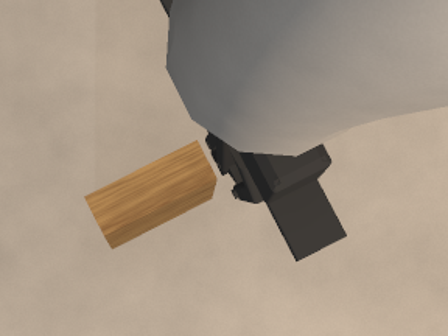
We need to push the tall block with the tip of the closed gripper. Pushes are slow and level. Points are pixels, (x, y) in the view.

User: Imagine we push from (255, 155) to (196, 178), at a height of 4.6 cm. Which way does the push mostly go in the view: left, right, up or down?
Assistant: left

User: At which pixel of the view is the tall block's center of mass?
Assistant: (152, 197)

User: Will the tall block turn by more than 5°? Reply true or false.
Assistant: false
